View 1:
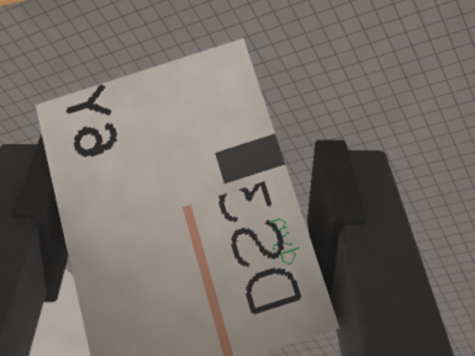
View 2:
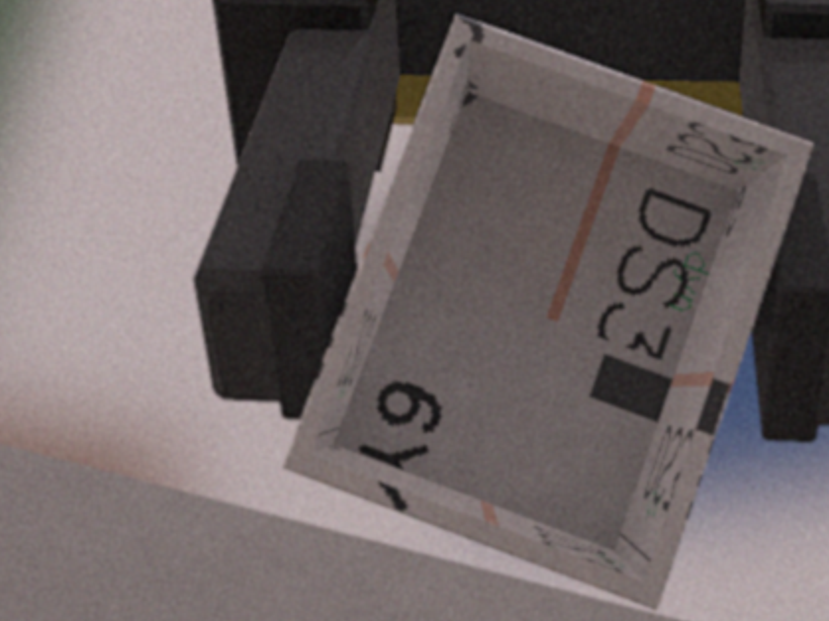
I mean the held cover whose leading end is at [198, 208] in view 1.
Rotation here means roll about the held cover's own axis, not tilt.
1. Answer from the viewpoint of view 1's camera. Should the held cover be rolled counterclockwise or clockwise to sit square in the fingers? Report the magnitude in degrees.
18° clockwise

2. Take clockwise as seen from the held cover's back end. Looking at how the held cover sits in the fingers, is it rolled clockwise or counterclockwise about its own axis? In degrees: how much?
18° counterclockwise

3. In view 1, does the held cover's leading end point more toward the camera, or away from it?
Away
